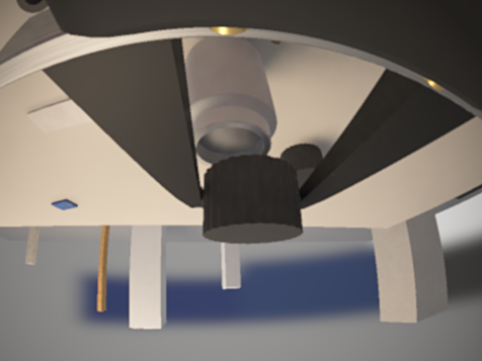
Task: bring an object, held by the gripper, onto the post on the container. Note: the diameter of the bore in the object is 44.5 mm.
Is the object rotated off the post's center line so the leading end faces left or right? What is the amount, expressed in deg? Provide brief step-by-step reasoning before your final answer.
Leading end at [250, 178]
30 mm back along its center line: [252, 232]
If it were straight, that would be at [254, 231]
The difference has a component of 1.9 px left
At about 2.0 px/mm, that's 1.9 / 2.0 = 1.0 mm
Its back end leans asin(1.0 / 30) = 2° that way, so its leading end points right
=> 2° right

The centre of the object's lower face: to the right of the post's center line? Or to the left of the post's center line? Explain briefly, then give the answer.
Leading end at [250, 178], post at [230, 149]
Gap along the axis ≈ 12.3 mm
Pushed straight on, it lands at [248, 159]
Its miss has a component of 17.2 px right
Scale that way ≈ 1.85 px/mm
Offset = 17.2 / 1.85 = 9.3 mm
=> right

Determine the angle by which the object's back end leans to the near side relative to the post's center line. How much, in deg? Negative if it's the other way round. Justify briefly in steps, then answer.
If it were straight, the object would be seen about 62° from end-on
It's seen about 65° from end-on
Its back end leans 65 - 62 = 3° to the far side, so its leading end points to the near side
=> -3

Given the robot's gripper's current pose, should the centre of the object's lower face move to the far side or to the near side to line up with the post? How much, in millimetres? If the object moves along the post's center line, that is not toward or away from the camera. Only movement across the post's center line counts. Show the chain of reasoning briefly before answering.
Leading end at [250, 178], post at [230, 149]
Gap along the axis ≈ 12.3 mm
Pushed straight on, it lands at [248, 159]
Its miss has a component of 11.2 px to the far side
Scale that way ≈ 1.02 px/mm
Offset = 11.2 / 1.02 = 11.0 mm
=> 11.0 mm to the near side

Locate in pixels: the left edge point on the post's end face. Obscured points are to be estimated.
[191, 153]

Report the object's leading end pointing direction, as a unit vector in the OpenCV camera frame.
[0.00, -0.98, 0.20]

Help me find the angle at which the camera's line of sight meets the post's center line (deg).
55

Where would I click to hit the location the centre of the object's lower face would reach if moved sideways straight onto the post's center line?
[231, 169]
